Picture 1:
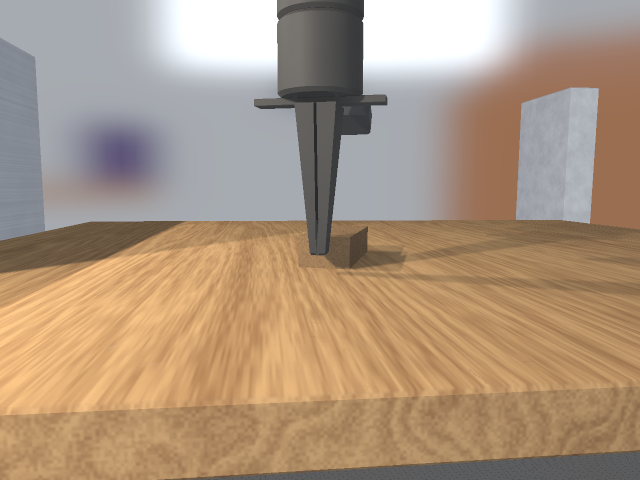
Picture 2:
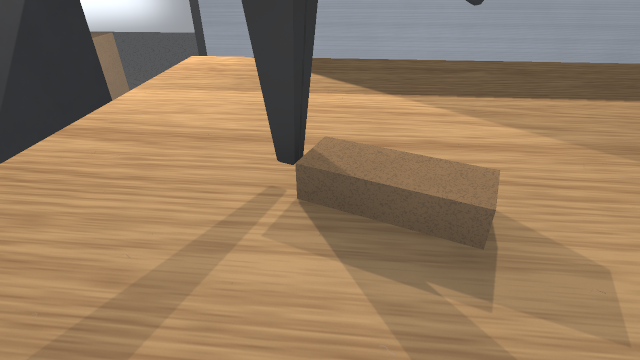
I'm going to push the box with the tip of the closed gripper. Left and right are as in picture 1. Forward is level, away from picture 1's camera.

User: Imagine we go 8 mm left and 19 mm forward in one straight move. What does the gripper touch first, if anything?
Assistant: The box
